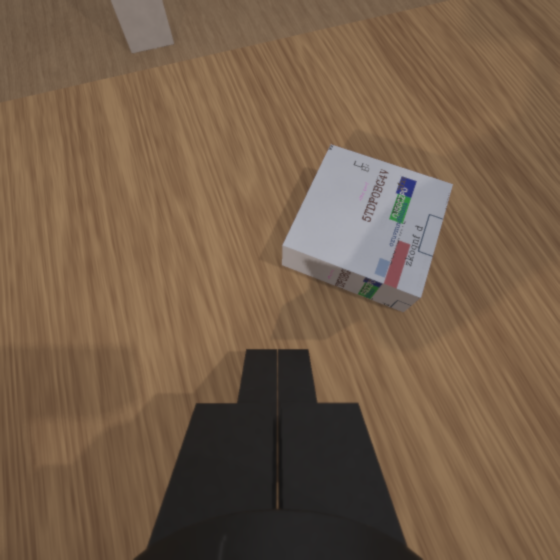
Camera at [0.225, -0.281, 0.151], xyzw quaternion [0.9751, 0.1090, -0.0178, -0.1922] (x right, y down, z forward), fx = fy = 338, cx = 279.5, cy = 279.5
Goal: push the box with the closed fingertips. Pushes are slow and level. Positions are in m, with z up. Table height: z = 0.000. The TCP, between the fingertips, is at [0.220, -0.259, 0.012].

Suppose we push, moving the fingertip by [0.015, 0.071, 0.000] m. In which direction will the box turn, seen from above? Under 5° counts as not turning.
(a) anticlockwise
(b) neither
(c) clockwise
c

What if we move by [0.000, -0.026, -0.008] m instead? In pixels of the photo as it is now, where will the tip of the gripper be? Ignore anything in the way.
[262, 424]

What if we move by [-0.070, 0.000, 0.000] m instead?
[114, 320]

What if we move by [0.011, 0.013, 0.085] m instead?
[354, 225]
